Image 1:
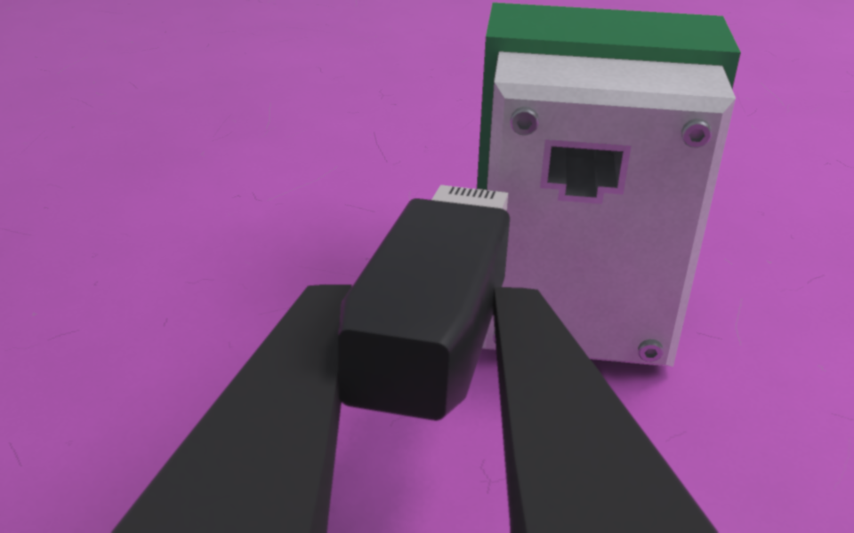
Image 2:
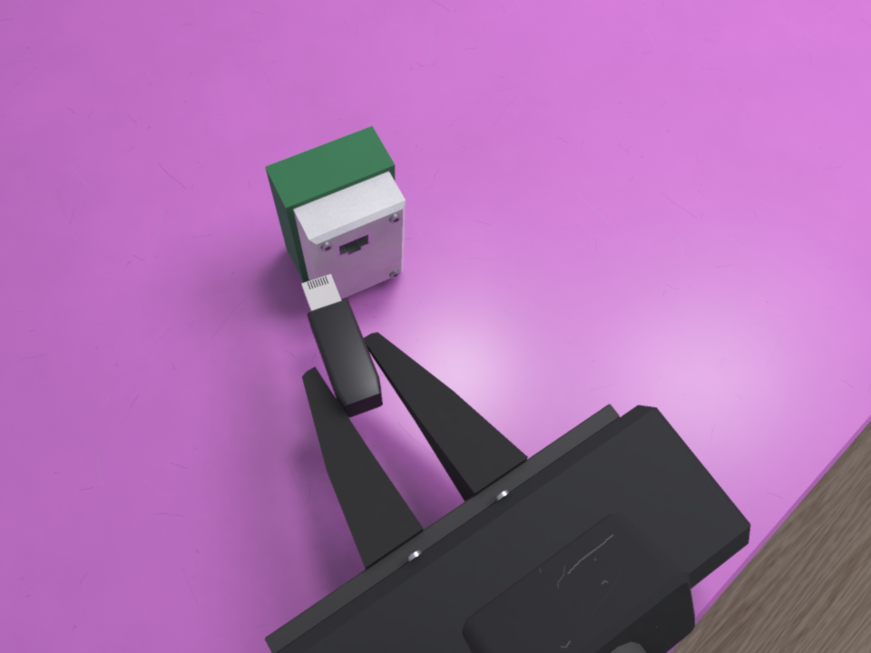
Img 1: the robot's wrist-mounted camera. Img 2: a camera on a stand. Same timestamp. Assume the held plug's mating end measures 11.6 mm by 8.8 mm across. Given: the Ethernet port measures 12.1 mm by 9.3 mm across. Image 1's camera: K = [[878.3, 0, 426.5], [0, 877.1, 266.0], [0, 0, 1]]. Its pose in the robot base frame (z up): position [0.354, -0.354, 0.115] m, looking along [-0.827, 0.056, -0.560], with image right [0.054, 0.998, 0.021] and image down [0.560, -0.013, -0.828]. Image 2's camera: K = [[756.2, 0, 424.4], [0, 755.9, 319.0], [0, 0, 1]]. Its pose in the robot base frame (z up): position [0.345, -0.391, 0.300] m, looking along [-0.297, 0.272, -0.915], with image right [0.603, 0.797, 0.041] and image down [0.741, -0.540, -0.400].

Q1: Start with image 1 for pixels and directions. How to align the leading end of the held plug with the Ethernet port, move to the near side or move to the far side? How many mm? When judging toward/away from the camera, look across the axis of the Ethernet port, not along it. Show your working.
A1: Image 1: leading end at (473, 206), Ethernet port at (584, 167)
Image 2: leading end at (317, 283), Ethernet port at (353, 244)
Let g be the gap along the axis, d the offset away from image 1's camera, and s the offset to the right in image 1
s ≈ -18.5 mm
In image 1 it looks 5.3 mm out along the axis: 0.46 g + 0.88 d + 0.12 s = 5.3
In image 2 it looks 6.4 mm out along the axis: 0.89 g + 0.45 d + 0.07 s = 6.4
Solving: g = 5.9 mm, d = 5.5 mm
Answer: 5.5 mm to the near side
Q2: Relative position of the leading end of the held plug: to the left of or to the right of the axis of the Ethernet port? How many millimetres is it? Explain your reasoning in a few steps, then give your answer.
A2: Leading end at (473, 206), Ethernet port at (584, 167)
Gap along the axis ≈ 5.9 mm
Pushed straight in, it lands at (475, 189)
Its miss has a component of 107.3 px left
Scale that way ≈ 5.79 px/mm
Offset = 107.3 / 5.79 = 18.5 mm
Answer: 18.5 mm left
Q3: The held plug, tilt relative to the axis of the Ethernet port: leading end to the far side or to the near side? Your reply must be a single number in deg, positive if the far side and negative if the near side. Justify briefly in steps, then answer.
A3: Leading end at (473, 206)
50 mm back along its center line: (402, 353)
If it were straight, that would be at (440, 406)
The difference has a component of 45.9 px to the near side
At about 6.19 px/mm, that's 45.9 / 6.19 = 7.4 mm
Its rear end leans asin(7.4 / 50) = 9° that way, so its leading end points to the far side
Answer: +9
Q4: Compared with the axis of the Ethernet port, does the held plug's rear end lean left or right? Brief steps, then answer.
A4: Leading end at (473, 206)
50 mm back along its center line: (402, 353)
If it were straight, that would be at (440, 406)
The difference has a component of 37.9 px left
At about 8.12 px/mm, that's 37.9 / 8.12 = 4.7 mm
Its rear end leans asin(4.7 / 50) = 5° that way, so its leading end points right
Answer: left
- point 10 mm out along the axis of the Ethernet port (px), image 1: (586, 195)
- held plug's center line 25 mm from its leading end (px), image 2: (337, 335)
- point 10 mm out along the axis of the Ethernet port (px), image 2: (365, 265)
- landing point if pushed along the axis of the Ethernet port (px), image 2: (311, 270)
